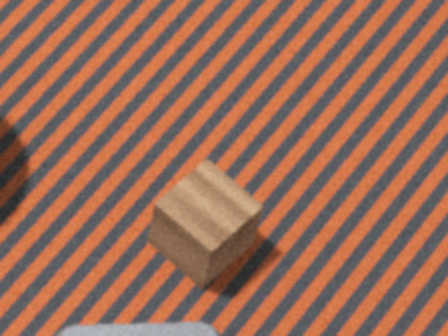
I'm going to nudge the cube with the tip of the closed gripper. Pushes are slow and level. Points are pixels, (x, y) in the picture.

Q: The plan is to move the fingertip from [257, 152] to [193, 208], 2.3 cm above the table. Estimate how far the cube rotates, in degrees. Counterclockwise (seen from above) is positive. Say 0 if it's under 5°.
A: 39
